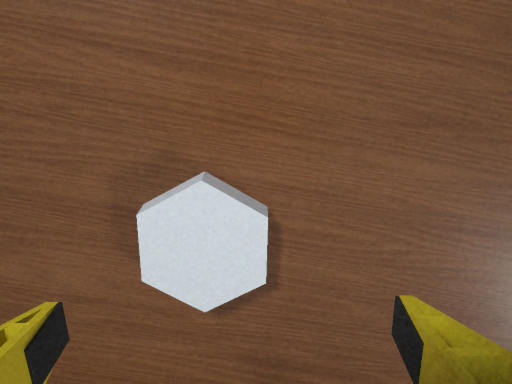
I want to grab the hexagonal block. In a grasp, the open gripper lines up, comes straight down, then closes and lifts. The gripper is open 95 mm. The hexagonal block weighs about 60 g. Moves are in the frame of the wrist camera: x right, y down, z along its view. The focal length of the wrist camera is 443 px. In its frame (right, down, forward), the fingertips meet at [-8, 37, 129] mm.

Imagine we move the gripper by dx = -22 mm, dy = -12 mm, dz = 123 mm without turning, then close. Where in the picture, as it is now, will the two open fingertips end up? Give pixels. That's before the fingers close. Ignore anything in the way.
[119, 236] and [286, 233]

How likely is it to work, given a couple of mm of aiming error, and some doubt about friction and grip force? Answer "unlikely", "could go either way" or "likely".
likely

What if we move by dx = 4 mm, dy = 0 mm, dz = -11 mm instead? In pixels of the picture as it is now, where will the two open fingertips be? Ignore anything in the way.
[64, 332] and [421, 326]
